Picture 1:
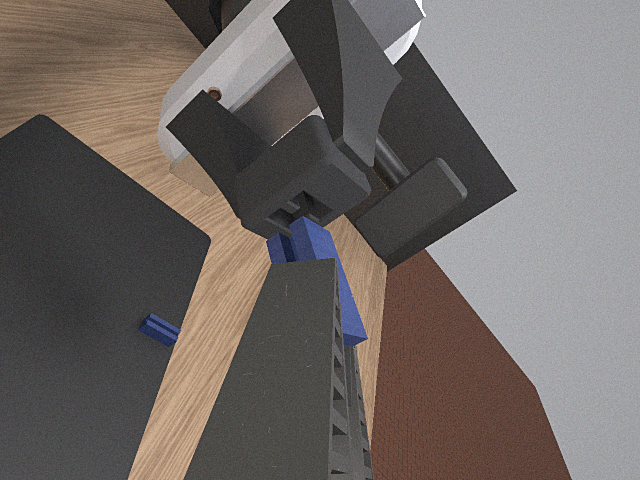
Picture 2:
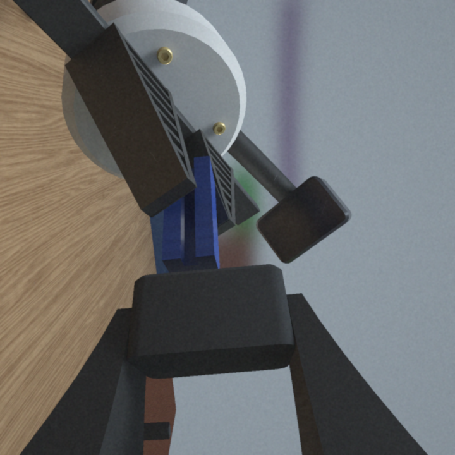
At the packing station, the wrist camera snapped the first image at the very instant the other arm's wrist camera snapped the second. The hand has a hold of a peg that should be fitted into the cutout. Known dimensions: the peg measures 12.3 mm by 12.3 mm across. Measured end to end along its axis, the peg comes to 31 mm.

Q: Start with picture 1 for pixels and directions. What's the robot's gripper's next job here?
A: Swing the peg's rear end 2.0 degrees to the left and 3.0 degrees nearer to the camera, pivoting on its tip. Move the peg 2 mm to the right and 1 mm nearer to the camera. Then guide it straight in.

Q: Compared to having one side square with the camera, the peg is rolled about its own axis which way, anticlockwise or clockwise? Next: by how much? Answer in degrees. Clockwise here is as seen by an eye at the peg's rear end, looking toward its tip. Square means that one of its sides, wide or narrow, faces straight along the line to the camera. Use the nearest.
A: Anticlockwise, 29.2 degrees

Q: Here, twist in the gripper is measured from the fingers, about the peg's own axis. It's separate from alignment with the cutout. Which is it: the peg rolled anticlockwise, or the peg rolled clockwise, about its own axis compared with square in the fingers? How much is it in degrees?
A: Anticlockwise, 24.6 degrees
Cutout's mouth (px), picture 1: [300, 215]
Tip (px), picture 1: [298, 236]
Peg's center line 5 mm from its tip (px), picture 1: [303, 252]
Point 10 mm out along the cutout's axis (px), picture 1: [308, 245]
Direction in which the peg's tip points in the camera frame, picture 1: [-0.28, -0.82, 0.50]
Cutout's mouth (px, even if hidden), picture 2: [202, 288]
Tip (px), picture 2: [192, 268]
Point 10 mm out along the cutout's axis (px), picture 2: [201, 252]
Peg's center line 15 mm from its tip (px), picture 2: [192, 217]
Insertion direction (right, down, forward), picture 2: [0.06, 0.82, -0.57]
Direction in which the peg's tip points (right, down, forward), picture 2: [0.06, 0.85, -0.52]
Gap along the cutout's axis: 6 mm
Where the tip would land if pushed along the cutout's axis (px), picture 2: [192, 290]
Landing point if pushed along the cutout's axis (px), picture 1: [294, 219]

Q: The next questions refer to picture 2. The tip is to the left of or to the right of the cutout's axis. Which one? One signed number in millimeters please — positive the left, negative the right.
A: 2

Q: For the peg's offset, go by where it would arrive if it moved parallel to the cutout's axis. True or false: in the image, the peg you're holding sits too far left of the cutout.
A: True
